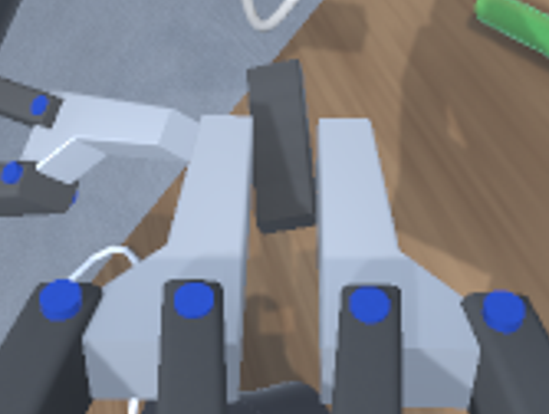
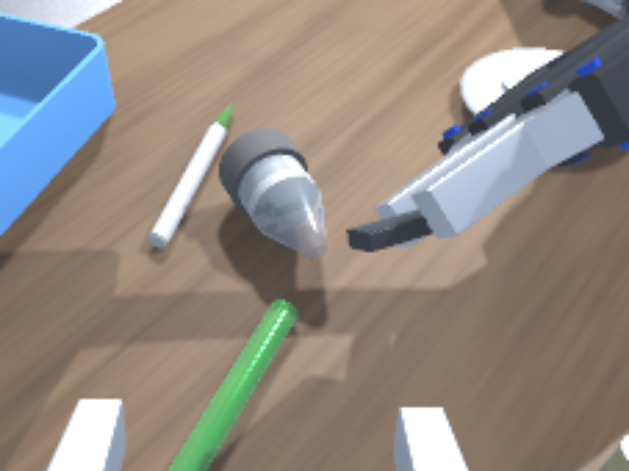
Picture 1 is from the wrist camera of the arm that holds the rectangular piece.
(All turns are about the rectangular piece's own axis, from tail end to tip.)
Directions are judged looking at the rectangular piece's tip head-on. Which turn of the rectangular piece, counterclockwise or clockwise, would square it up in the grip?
Counterclockwise
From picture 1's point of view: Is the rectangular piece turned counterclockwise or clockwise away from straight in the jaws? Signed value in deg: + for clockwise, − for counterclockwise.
-14.2
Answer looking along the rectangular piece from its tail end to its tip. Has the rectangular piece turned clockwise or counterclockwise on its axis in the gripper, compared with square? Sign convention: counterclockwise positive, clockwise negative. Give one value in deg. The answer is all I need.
14.2
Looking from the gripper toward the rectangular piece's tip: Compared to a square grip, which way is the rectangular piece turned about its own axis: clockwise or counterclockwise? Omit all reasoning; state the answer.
Counterclockwise
